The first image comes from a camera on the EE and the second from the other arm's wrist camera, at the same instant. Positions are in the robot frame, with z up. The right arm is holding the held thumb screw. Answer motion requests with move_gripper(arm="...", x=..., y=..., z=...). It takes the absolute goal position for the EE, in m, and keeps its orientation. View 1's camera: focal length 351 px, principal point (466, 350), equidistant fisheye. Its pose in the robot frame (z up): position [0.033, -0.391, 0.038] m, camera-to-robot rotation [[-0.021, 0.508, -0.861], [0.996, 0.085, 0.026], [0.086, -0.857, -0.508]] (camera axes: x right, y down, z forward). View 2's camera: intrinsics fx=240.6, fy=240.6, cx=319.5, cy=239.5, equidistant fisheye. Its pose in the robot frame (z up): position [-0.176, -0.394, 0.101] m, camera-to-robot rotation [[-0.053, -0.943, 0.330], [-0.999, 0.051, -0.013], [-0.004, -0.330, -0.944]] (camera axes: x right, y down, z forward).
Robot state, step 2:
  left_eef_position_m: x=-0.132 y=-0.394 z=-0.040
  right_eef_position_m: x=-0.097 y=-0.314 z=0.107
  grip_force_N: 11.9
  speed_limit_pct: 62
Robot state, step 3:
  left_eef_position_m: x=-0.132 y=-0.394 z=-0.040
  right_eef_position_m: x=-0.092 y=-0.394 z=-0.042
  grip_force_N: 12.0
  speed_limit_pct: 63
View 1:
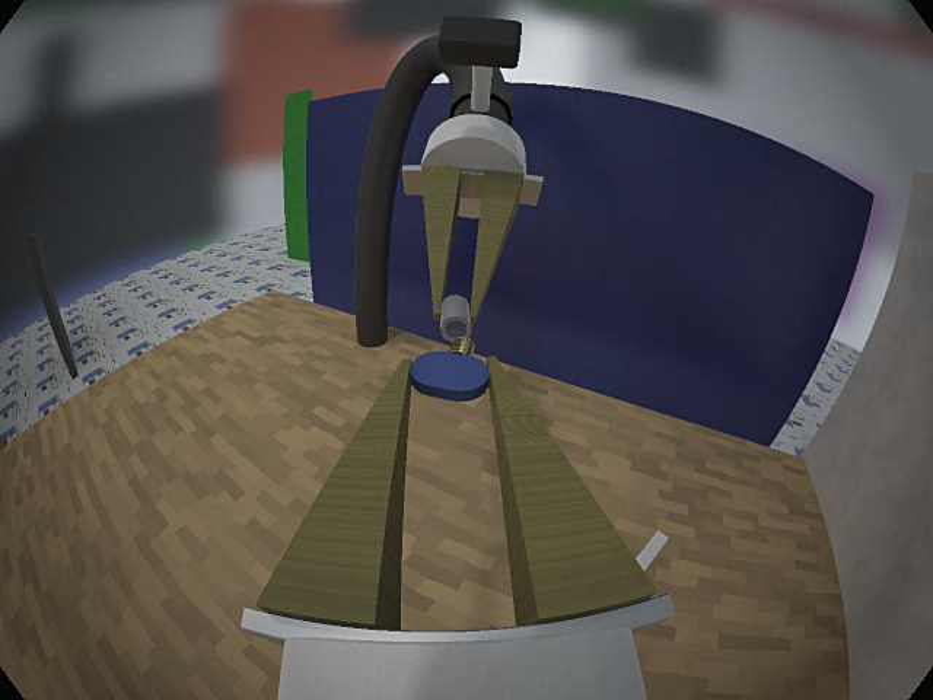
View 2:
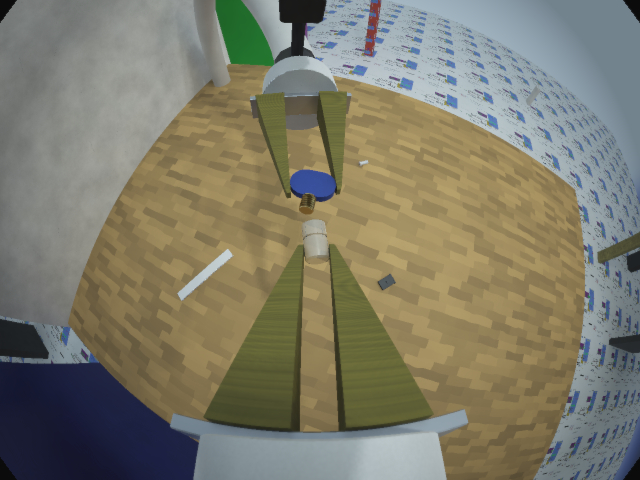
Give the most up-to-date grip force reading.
12.0 N
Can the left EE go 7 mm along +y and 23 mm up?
move_gripper(arm="left", x=-0.132, y=-0.387, z=-0.017)
